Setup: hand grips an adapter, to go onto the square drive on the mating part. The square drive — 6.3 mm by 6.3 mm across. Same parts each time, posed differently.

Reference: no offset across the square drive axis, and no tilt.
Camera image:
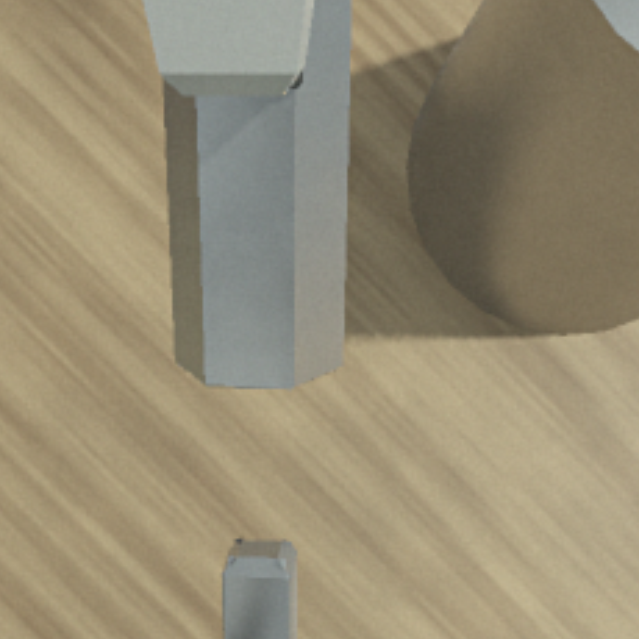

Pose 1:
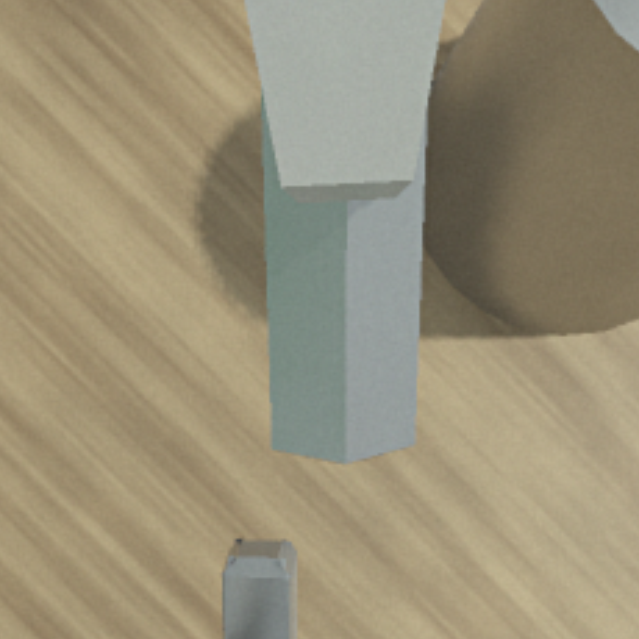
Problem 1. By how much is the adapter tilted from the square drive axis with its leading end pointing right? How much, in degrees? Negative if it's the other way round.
1
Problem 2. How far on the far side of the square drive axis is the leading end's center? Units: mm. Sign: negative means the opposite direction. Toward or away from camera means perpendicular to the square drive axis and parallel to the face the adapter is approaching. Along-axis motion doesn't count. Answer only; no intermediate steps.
2.8
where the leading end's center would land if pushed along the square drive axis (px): (338, 536)
